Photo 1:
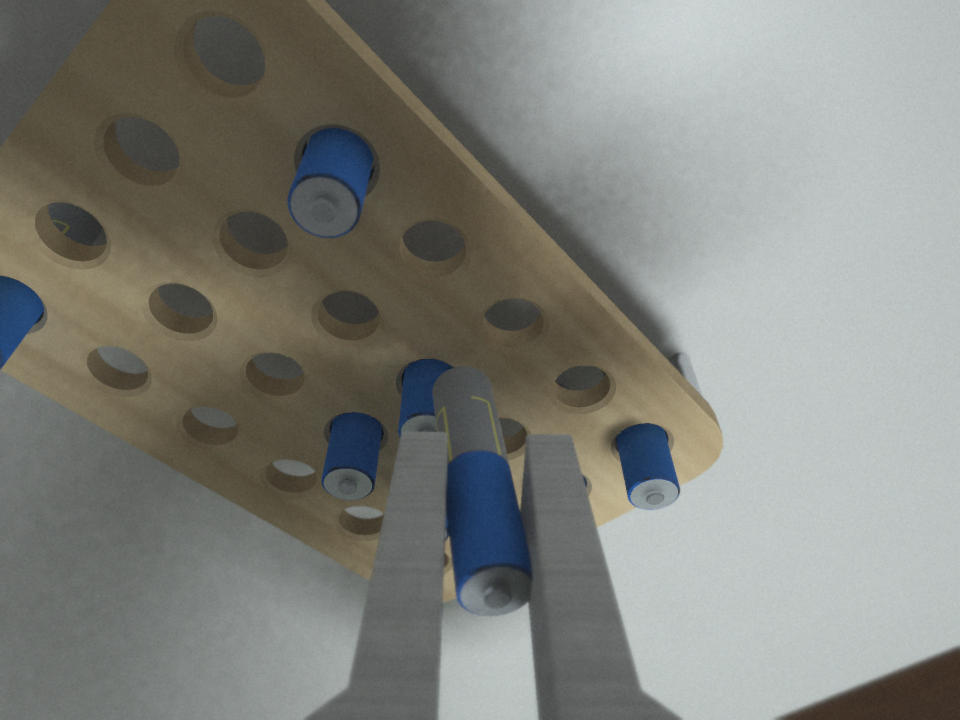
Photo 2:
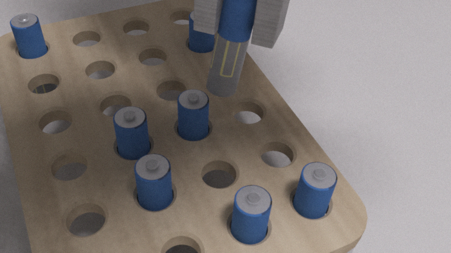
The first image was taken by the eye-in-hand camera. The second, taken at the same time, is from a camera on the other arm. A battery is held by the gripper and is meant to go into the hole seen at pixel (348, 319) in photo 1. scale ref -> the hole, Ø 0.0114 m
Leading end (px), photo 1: [461, 389]
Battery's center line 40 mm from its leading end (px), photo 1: [492, 568]
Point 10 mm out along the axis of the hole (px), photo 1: [340, 354]
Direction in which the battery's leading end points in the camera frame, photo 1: [-0.12, -0.56, 0.82]
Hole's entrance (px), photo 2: [171, 88]
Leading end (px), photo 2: [220, 88]
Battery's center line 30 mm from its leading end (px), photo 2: [239, 11]
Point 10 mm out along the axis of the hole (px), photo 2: [170, 68]
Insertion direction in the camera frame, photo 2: [-0.05, 0.68, 0.73]
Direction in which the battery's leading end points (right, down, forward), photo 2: [-0.19, 0.71, 0.67]
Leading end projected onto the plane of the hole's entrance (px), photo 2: [219, 112]
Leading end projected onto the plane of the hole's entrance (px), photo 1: [462, 346]
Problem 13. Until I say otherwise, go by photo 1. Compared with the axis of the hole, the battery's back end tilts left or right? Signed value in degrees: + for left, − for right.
-6
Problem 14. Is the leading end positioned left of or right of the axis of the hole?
Right
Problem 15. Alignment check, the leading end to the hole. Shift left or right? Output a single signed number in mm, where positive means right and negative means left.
-21.7
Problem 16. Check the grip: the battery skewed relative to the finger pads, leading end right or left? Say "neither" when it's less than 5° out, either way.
Left
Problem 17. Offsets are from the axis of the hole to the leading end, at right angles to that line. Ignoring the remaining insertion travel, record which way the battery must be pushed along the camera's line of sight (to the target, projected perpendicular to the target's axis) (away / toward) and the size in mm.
Toward, 3.2 mm
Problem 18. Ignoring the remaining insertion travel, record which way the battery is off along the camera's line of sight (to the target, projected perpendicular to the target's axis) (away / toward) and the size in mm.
Away, 3.2 mm
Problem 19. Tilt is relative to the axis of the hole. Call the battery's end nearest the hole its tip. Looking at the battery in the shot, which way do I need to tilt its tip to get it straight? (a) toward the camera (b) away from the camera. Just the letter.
a
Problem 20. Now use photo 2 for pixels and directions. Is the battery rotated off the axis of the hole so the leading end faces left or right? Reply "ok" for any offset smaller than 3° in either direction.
Left
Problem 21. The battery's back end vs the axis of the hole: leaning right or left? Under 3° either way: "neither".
Right
